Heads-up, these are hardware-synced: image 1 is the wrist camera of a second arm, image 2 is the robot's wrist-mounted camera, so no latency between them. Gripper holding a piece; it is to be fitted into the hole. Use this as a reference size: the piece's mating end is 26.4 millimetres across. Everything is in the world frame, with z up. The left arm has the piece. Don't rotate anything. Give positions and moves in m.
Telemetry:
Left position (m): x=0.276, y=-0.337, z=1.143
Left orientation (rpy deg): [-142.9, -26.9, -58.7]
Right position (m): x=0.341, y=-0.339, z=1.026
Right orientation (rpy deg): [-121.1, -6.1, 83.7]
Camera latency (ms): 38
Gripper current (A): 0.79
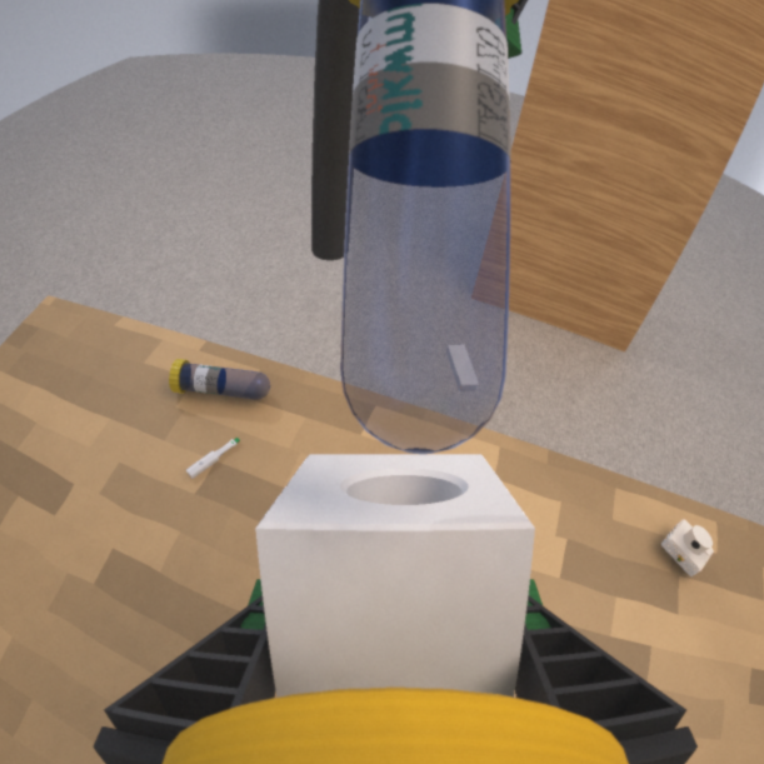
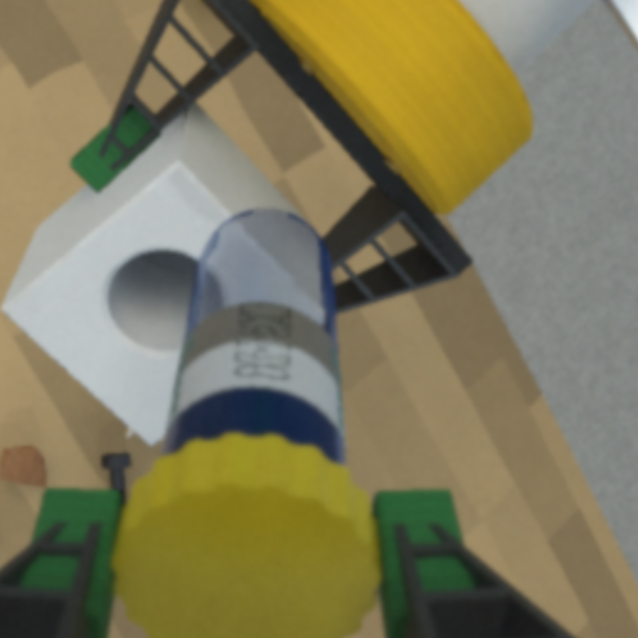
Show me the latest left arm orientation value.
[-142.9, -26.9, -58.7]
